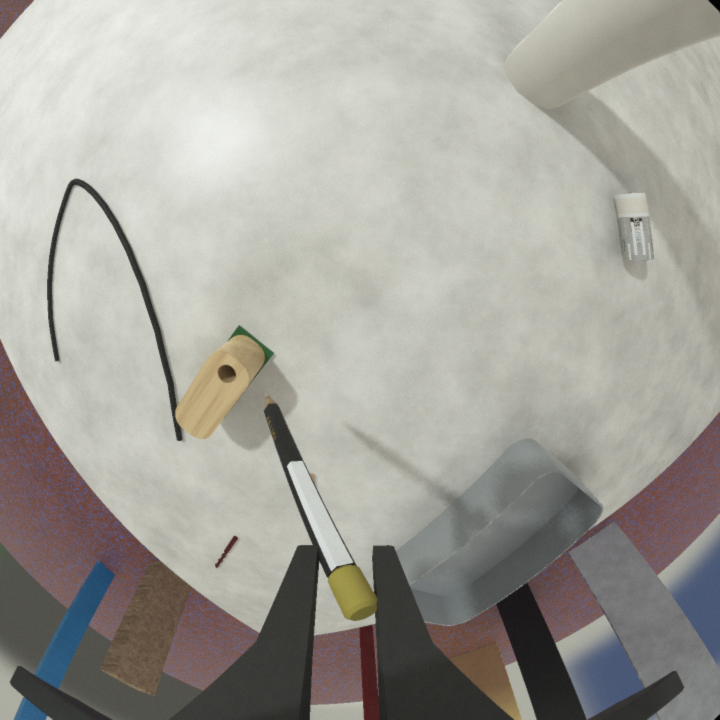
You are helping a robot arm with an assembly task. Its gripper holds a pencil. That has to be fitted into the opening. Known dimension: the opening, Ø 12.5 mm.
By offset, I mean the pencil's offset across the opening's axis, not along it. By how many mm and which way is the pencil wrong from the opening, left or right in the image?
33 mm right
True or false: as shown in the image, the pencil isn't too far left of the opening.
True
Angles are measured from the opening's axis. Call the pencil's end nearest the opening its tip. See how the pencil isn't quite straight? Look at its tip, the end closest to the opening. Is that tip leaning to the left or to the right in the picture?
Left
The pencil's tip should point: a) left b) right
b
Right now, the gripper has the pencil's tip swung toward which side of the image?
Left
